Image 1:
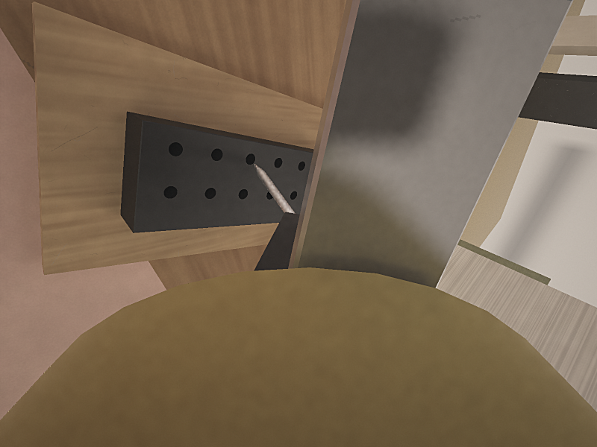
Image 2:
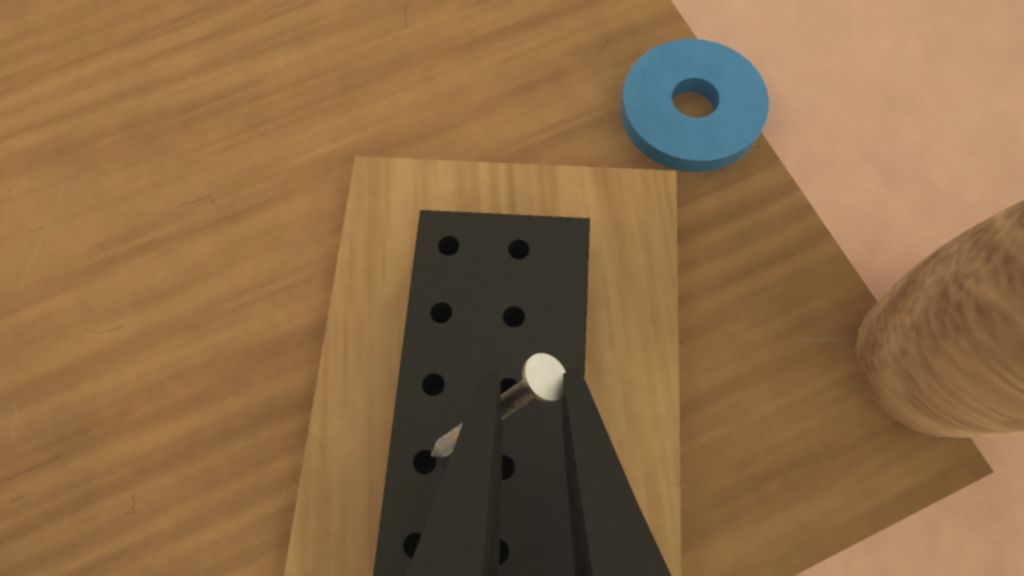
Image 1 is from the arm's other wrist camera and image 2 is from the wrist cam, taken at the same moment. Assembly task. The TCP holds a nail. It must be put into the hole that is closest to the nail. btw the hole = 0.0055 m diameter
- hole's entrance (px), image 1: (250, 159)
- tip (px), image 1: (254, 164)
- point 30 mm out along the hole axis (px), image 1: (291, 178)
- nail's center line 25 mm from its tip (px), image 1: (283, 204)
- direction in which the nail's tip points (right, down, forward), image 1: [-0.57, -0.80, 0.19]
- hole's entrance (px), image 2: (424, 461)
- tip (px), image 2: (432, 455)
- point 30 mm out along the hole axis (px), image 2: (400, 445)
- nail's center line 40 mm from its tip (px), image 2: (523, 392)
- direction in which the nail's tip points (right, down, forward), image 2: [-0.50, 0.46, 0.73]
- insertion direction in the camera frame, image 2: [0.03, 0.34, 0.94]
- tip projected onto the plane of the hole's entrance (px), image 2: (433, 455)
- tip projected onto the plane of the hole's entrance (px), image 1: (252, 163)
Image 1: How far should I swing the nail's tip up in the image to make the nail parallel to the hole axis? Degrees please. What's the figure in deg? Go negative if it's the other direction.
-26
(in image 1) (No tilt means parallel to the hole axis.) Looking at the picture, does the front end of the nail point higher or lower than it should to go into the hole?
higher
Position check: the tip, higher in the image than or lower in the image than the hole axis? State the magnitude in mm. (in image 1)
lower, 1.4 mm
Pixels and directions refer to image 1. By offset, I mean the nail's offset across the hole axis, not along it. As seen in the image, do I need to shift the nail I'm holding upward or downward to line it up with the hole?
upward
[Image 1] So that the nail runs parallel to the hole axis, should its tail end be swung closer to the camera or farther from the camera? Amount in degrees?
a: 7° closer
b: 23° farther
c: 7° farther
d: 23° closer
d
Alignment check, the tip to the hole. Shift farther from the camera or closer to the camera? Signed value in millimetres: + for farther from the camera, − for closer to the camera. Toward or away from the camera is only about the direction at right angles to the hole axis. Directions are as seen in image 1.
-1.9
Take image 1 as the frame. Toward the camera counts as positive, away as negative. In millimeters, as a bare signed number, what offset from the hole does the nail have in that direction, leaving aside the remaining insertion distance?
-1.9
